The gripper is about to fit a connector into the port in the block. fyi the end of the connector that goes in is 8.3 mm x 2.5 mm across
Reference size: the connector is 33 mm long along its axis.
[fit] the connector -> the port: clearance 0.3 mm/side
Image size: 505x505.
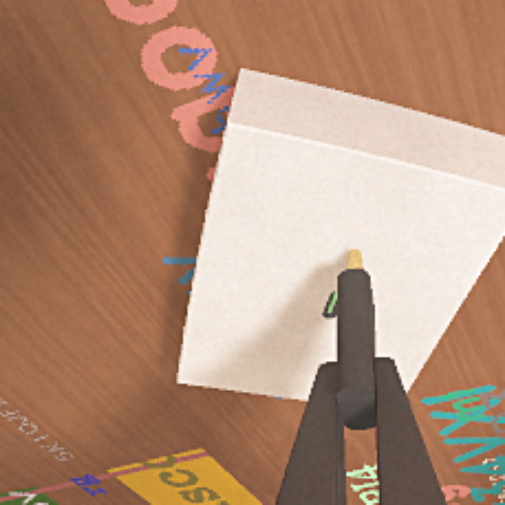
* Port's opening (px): [333, 305]
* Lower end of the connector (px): [356, 263]
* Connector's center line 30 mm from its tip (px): [357, 396]
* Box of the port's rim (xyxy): [322, 290, 344, 319]
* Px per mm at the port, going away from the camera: 3.3
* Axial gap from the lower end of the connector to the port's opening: 1.3 mm
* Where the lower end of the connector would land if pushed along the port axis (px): [356, 259]
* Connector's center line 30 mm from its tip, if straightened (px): [360, 397]
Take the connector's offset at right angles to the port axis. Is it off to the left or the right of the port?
right
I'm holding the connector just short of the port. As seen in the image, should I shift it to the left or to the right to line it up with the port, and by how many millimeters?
To the left, 4.5 mm
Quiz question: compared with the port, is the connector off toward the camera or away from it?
Toward it
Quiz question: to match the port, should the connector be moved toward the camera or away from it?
Away from it
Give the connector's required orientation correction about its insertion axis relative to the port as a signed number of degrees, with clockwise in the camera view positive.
23°
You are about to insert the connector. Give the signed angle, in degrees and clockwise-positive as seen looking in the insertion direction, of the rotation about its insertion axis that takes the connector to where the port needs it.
+23°
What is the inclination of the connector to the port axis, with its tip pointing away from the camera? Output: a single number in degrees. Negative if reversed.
1
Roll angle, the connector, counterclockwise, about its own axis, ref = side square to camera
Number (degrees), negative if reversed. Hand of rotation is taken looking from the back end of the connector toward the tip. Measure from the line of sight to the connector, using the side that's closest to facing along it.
6
